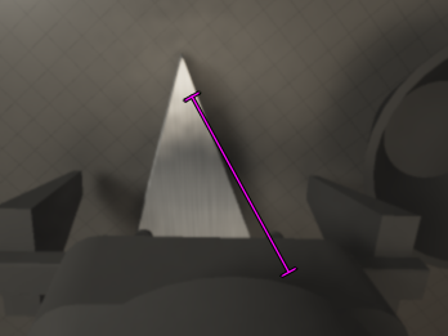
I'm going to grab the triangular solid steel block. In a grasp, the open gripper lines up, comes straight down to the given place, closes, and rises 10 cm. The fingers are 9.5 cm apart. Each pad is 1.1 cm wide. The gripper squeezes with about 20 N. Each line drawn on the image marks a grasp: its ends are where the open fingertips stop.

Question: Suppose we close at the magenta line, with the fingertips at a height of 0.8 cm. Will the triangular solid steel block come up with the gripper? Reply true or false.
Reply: false
